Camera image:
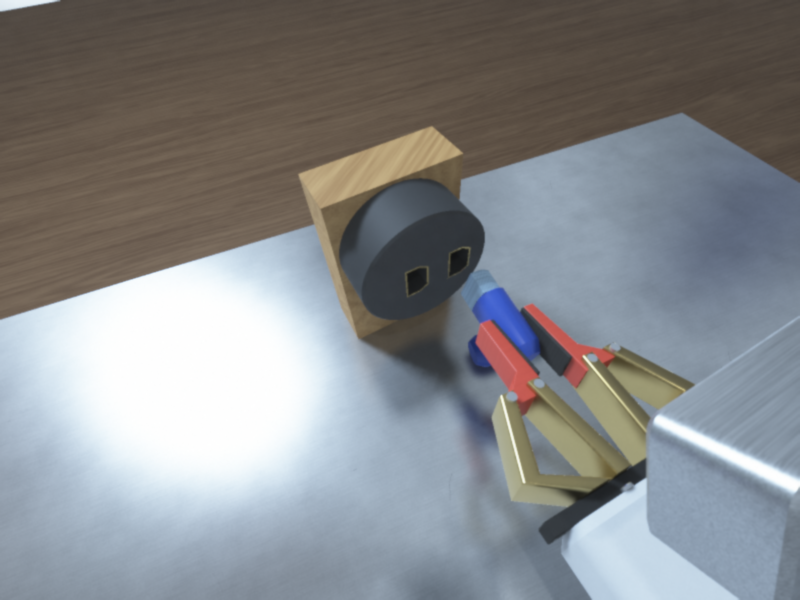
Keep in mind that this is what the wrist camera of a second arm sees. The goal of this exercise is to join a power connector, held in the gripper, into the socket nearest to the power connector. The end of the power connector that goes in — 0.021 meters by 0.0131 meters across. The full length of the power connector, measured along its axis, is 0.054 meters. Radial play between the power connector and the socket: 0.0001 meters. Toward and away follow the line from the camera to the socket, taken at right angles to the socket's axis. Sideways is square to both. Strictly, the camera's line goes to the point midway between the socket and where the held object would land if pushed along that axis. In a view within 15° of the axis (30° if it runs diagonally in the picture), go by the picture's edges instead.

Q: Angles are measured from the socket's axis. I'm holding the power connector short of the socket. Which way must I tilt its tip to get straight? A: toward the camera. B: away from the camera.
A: B
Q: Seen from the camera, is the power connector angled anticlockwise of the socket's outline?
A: No
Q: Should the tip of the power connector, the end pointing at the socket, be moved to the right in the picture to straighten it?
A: No
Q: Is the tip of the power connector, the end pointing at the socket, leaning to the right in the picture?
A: Yes
